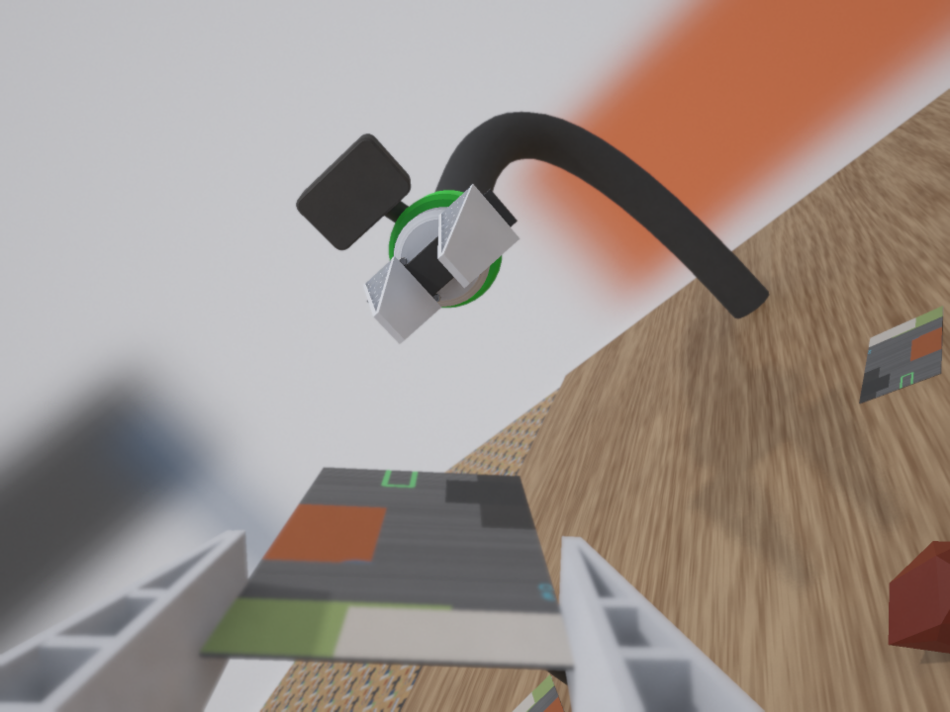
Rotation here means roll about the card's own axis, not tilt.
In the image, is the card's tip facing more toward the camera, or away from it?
Away
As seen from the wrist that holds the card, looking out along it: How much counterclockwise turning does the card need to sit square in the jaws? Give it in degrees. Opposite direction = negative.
+2
